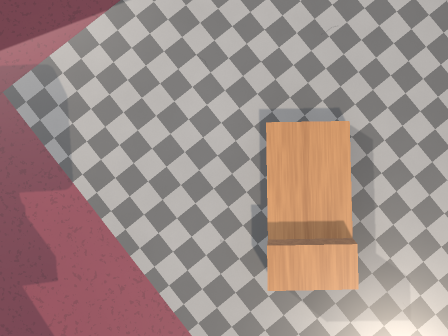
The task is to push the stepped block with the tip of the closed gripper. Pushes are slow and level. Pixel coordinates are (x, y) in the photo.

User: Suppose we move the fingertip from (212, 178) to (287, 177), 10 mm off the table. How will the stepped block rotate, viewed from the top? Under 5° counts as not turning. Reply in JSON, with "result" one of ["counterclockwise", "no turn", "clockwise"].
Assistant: {"result": "clockwise"}
